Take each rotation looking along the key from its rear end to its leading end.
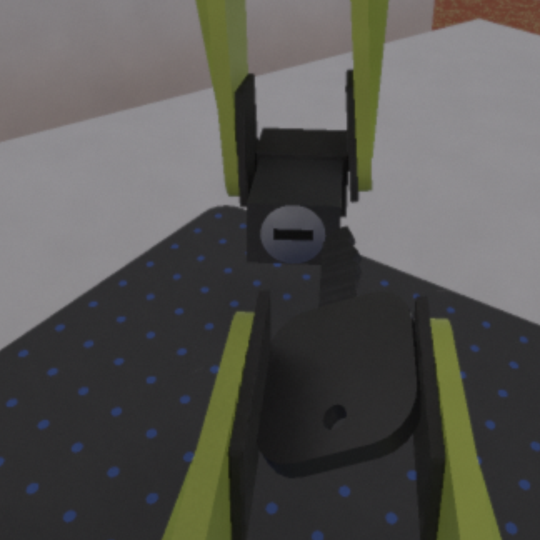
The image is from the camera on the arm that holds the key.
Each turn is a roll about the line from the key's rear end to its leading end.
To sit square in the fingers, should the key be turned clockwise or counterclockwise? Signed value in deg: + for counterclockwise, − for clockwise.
-22
